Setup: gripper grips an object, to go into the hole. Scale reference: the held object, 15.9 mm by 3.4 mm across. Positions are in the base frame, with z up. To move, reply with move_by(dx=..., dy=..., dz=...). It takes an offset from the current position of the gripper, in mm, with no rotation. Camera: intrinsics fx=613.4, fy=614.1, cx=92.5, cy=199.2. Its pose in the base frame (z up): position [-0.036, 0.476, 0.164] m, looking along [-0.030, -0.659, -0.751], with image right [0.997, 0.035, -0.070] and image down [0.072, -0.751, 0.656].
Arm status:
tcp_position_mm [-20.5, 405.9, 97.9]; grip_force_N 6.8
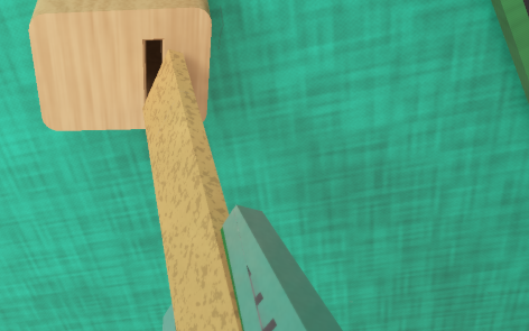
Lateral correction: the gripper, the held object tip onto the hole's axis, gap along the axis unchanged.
move_by(dx=-1.8, dy=0.1, dz=0.0)
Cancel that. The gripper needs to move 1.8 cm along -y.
move_by(dx=0.0, dy=-18.0, dz=0.0)
